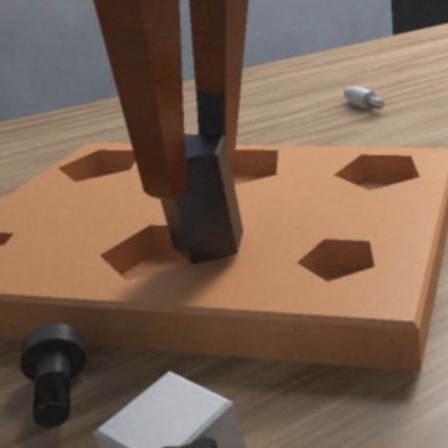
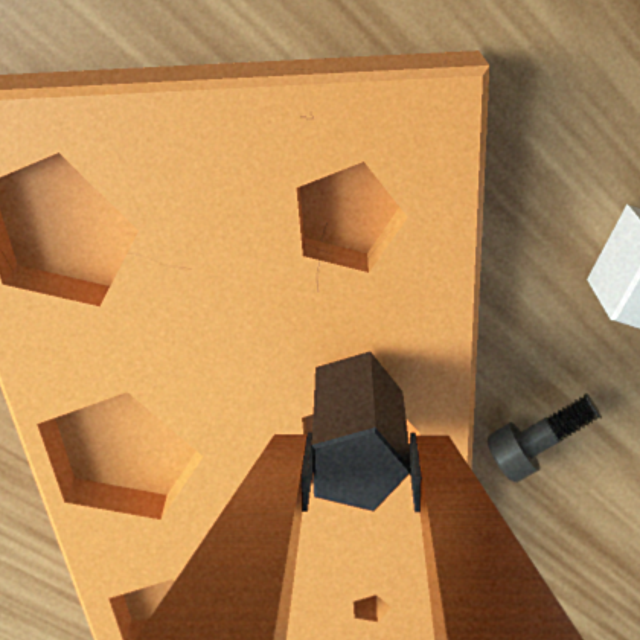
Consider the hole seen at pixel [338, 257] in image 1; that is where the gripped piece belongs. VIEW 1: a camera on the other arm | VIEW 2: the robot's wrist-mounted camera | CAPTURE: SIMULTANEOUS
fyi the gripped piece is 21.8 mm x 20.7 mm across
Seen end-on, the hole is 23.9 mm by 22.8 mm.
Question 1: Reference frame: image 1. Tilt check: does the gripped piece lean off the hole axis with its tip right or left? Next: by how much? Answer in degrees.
1 degree left
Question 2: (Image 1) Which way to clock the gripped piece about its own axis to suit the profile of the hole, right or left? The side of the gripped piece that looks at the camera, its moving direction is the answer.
Right
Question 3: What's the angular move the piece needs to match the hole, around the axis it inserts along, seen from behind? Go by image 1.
3 degrees counterclockwise
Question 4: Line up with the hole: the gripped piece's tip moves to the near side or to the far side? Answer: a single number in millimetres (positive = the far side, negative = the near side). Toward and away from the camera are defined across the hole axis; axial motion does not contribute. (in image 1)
-18.2
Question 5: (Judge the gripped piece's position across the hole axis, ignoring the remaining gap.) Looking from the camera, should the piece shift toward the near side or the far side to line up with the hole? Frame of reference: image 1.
Near side
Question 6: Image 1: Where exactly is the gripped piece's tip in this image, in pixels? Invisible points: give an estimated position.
(211, 245)
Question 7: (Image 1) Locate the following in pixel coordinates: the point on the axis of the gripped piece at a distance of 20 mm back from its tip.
(197, 188)
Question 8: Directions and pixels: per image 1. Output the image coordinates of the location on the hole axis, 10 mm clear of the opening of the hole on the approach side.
(334, 228)
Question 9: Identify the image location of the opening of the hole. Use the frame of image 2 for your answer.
(347, 220)
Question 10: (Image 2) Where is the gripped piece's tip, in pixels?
(354, 390)
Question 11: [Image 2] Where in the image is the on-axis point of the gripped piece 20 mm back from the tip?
(356, 437)
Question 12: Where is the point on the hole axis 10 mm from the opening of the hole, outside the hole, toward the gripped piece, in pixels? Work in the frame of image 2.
(348, 238)
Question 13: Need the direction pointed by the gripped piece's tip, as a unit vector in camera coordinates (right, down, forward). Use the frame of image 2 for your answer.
[-0.03, -0.58, 0.81]
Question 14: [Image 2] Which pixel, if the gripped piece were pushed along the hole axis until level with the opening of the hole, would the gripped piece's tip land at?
(354, 386)
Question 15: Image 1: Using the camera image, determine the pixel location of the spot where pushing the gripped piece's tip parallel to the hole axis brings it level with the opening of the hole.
(212, 250)
